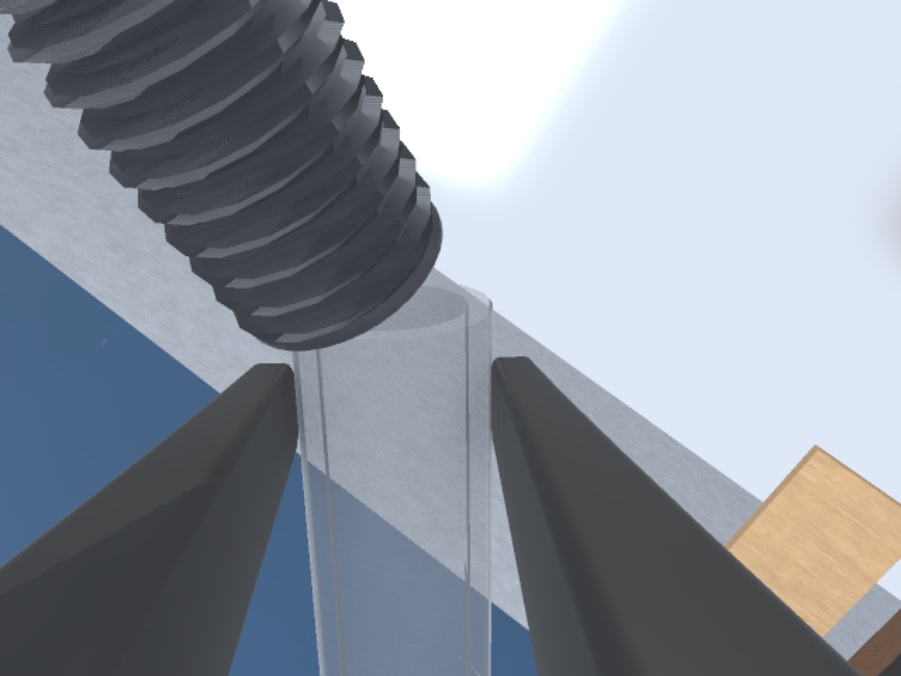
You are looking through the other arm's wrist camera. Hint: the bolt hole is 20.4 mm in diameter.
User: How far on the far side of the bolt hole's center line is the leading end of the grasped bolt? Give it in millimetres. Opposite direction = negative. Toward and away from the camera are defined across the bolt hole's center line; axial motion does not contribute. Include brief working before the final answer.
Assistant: Tip at (342, 267), bolt hole at (391, 305)
Gap along the axis ≈ 13.7 mm
Pushed straight in, it lands at (351, 410)
Its miss has a component of 100.0 px nearer to the camera
Scale that way ≈ 3.09 px/mm
Offset = 100.0 / 3.09 = 32.4 mm
So: -32.4
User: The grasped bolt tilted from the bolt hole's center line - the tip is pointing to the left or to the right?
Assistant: right
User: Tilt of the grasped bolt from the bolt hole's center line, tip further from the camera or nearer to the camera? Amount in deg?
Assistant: further, 26 degrees
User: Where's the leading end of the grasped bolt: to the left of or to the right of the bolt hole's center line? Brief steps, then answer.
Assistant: Tip at (342, 267), bolt hole at (391, 305)
Gap along the axis ≈ 13.7 mm
Pushed straight in, it lands at (351, 410)
Its miss has a component of 43.7 px to the left
Scale that way ≈ 8.92 px/mm
Offset = 43.7 / 8.92 = 4.9 mm
So: left
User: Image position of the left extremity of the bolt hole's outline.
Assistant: (313, 309)
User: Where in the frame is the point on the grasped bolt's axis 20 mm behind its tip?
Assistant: (211, 69)
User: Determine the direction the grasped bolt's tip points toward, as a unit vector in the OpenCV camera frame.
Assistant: [0.36, 0.62, 0.69]
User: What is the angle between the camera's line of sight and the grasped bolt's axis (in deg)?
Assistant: 55 degrees
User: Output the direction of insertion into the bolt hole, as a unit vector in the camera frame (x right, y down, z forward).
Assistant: [0.01, 0.94, 0.34]
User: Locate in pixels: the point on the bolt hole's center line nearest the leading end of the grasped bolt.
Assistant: (387, 202)
